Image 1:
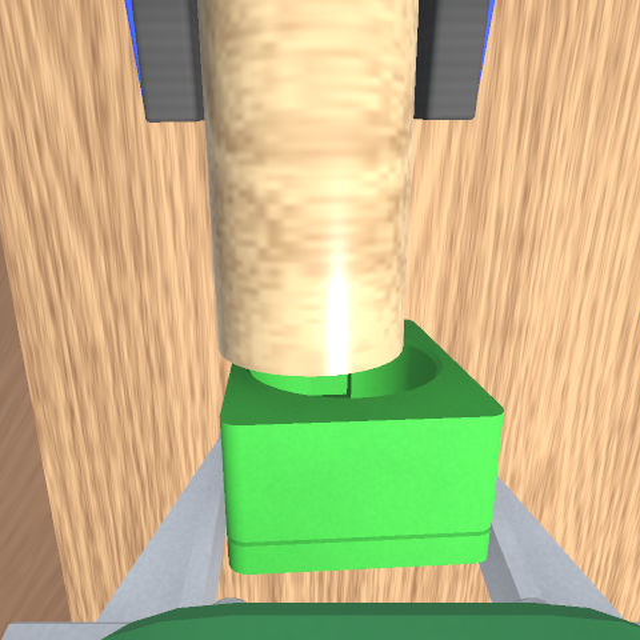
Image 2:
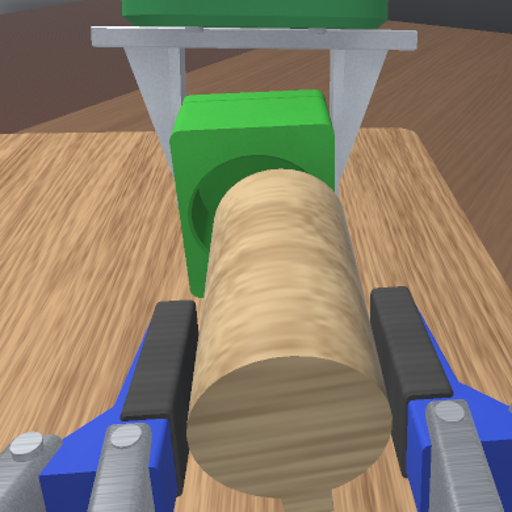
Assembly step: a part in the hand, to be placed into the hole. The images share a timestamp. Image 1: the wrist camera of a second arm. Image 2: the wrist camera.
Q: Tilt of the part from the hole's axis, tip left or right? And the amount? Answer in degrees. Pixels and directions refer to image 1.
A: 0 degrees
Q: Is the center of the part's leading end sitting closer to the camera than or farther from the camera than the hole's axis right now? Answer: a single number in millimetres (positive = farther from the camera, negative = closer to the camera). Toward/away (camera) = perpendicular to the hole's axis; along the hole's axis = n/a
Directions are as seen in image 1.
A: 1.5
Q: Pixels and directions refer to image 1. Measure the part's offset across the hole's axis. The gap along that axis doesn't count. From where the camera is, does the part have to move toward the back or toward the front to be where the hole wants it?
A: front
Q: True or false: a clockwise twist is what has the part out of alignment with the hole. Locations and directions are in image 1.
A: False
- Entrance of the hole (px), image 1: (341, 357)
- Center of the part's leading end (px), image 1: (310, 342)
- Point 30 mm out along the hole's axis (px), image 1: (342, 213)
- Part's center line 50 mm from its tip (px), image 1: (308, 89)
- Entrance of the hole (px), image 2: (258, 216)
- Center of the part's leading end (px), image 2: (280, 227)
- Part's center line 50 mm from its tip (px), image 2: (286, 352)
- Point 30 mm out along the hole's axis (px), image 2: (257, 280)
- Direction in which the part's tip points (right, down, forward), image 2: [-0.07, -0.44, 0.89]
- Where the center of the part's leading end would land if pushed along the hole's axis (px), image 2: (279, 221)
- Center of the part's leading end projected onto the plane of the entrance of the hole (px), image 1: (310, 354)
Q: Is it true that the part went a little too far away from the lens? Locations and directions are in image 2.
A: Yes
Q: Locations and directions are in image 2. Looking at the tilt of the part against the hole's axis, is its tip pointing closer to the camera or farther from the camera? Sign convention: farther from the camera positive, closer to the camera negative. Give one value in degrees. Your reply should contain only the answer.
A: 0
